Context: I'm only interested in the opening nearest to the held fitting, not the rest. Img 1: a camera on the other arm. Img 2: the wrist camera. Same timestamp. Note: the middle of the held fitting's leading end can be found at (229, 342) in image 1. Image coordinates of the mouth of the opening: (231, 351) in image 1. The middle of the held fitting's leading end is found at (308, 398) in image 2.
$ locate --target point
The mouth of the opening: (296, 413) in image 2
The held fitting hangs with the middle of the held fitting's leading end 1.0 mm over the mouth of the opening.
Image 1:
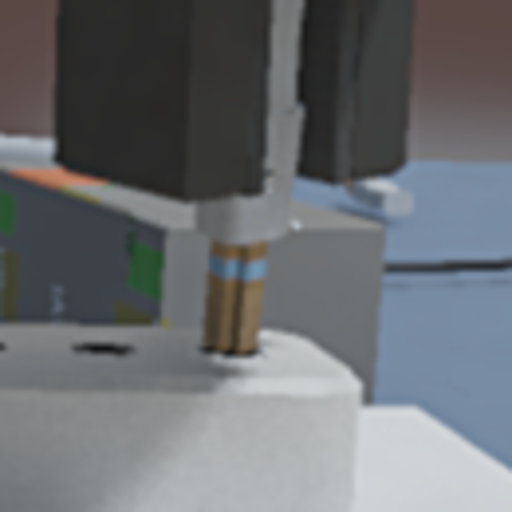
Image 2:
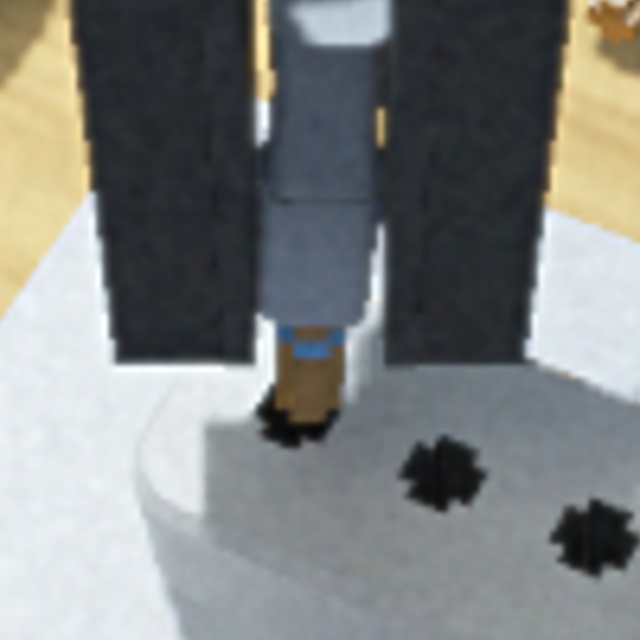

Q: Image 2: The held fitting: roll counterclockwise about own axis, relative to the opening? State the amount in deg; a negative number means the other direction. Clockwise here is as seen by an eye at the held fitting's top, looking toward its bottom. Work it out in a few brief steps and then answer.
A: Across its bottom, its midline runs from (274, 397) to (341, 398)
Matched to the opening, that would run from (278, 385) to (337, 410)
So it's rolled about 28° counterclockwise
Answer: +28

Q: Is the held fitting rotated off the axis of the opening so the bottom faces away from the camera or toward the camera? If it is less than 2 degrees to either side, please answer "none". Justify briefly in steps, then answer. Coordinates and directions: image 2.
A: If it were straight, the held fitting would be seen about 33° from end-on
It's seen about 41° from end-on
Its top leans 41 - 33 = 8° away from the camera, so its bottom points toward the camera
Answer: Toward

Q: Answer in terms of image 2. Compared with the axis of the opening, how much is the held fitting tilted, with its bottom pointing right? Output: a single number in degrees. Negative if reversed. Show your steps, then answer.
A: Bottom at (308, 398)
30 mm back along its center line: (324, 110)
If it were straight, that would be at (275, 160)
The difference has a component of 56.3 px right
At about 14.63 px/mm, that's 56.3 / 14.63 = 3.8 mm
Its top leans asin(3.8 / 30) = 7° that way, so its bottom points left
Answer: -7

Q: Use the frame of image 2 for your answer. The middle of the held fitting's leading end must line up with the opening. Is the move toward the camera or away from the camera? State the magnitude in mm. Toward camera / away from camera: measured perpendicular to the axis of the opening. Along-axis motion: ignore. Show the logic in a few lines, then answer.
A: Image 2: bottom at (308, 398), opening at (296, 413)
Image 1: bottom at (229, 342), opening at (231, 351)
Let g be the gap along the axis, d the offset away from image 2's camera, and s the offset to the right in image 2
s ≈ 1.1 mm
In image 2 it looks 1.0 mm out along the axis: 0.54 g + 0.84 d = 1.0
In image 1 it looks 0.8 mm out along the axis: 0.98 g - 0.12 d - 0.15 s = 0.8
Solving: g = 1.0 mm, d = 0.5 mm
Answer: Toward, 0.5 mm

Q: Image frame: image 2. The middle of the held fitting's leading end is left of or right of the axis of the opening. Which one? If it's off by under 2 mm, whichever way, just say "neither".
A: neither

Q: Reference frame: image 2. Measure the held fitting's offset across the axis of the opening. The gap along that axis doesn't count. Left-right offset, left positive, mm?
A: -1.1 mm
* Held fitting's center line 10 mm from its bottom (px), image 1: (238, 247)
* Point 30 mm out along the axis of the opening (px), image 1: (251, 51)
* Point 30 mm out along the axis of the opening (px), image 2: (261, 179)
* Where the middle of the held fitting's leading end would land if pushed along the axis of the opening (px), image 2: (309, 405)
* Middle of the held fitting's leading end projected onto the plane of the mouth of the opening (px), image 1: (229, 353)

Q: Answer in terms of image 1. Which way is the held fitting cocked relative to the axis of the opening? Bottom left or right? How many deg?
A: Left, 1 degree
